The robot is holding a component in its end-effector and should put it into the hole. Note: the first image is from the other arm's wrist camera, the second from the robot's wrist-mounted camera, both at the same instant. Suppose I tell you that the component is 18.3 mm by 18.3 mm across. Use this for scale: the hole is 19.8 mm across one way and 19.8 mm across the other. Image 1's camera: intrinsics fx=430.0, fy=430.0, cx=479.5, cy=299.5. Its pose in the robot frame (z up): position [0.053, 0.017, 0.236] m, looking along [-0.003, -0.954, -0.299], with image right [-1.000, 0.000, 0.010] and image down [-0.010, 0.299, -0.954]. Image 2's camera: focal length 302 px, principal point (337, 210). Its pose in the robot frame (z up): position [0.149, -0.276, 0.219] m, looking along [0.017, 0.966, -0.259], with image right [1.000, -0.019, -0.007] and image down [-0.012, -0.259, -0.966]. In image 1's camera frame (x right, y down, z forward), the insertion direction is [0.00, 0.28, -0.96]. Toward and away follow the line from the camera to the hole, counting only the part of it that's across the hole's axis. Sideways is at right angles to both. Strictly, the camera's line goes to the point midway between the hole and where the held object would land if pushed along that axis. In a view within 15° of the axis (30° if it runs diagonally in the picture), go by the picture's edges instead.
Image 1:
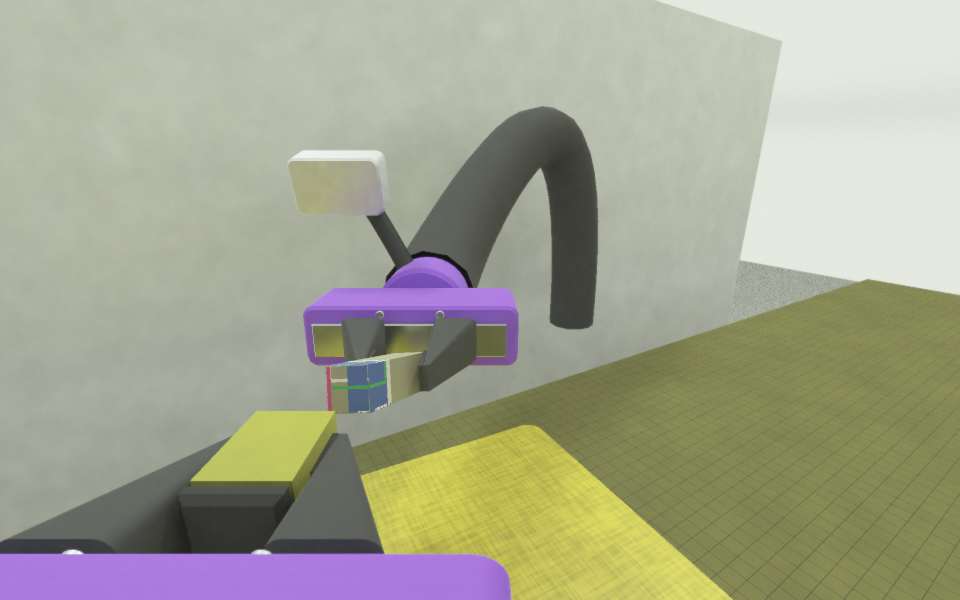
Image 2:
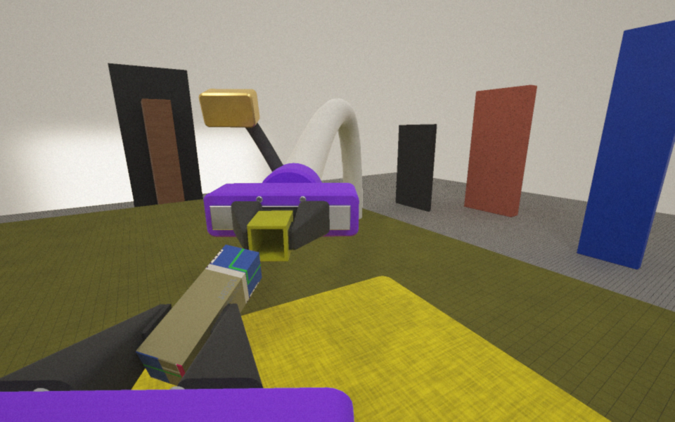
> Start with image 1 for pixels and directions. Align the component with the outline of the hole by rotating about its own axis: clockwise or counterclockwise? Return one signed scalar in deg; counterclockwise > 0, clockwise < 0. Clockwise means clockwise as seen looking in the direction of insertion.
6
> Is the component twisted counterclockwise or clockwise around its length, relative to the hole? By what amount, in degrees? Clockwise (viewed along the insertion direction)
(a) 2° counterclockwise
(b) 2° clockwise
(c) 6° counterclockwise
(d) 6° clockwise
d
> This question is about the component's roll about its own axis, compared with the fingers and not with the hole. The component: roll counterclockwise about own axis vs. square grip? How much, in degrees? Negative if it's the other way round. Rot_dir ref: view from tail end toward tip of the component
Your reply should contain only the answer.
-4
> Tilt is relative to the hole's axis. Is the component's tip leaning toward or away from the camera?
It's leaning toward the camera.
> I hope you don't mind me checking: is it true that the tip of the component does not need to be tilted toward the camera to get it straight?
Yes
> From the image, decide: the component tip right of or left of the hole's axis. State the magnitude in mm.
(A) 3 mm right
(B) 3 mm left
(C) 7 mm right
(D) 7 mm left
A
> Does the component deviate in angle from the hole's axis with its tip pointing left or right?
Left
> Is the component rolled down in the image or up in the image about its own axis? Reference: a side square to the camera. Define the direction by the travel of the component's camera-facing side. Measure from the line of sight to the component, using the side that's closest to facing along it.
Down
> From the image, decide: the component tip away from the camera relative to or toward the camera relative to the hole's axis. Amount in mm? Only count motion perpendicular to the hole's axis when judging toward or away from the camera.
Toward, 6 mm
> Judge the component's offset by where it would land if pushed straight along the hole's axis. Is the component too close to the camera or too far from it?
Too close
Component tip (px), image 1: (347, 389)
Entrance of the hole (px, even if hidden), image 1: (301, 444)
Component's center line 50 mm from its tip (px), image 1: (403, 372)
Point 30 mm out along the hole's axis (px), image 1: (332, 397)
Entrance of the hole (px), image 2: (267, 243)
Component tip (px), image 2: (244, 261)
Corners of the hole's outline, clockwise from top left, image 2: (250, 228), (283, 228), (284, 258), (253, 258)
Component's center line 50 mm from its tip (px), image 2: (181, 348)
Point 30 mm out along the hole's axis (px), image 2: (256, 265)
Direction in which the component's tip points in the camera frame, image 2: [0.24, -0.55, 0.80]
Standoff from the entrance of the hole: 31 mm
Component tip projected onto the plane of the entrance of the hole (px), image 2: (258, 239)
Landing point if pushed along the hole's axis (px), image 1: (318, 435)
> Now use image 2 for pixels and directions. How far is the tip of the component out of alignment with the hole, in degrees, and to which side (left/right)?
4 degrees, right
